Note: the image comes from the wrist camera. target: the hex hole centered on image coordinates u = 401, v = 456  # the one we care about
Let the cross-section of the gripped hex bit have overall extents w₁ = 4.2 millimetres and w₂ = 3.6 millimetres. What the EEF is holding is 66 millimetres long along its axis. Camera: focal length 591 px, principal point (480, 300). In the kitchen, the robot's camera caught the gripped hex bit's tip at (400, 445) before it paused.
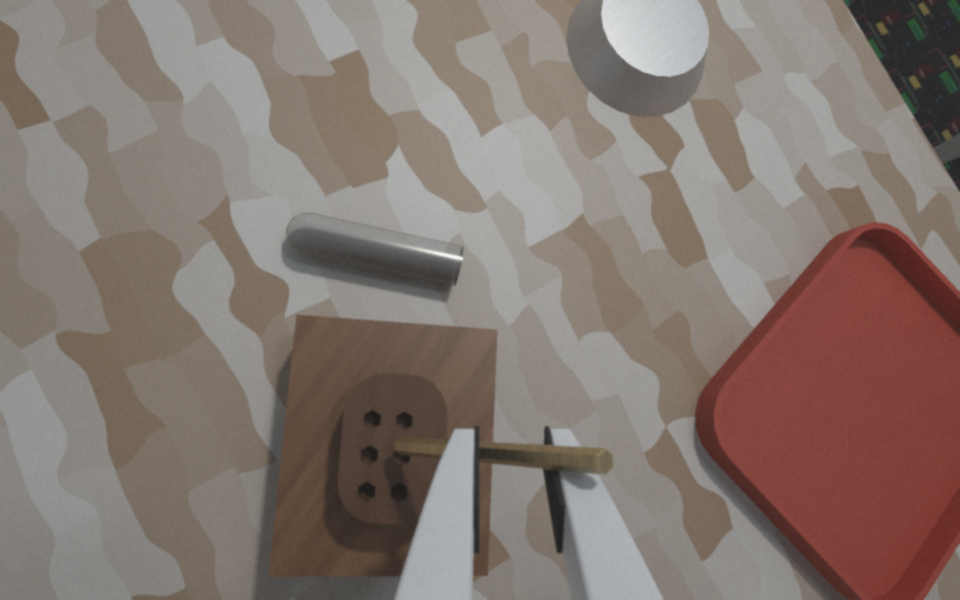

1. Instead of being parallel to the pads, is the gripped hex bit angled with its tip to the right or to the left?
left
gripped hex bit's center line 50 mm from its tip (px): (537, 456)
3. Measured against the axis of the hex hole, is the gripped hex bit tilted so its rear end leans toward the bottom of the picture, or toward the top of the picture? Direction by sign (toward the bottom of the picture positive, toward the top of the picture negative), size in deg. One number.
-0.5
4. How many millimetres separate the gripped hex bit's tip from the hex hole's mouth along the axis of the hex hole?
Can't tell exactly when looking along the axis: probably 1 to 18 mm. A side view would settle it.
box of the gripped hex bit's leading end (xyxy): [393, 437, 406, 454]
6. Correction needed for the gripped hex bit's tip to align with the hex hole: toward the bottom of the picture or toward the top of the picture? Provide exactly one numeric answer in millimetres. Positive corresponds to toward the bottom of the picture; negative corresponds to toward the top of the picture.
3.0
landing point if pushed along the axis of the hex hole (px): (398, 444)
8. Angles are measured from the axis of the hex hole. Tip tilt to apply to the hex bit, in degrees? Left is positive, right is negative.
-25.4°
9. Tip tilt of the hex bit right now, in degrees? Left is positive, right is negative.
+25.4°
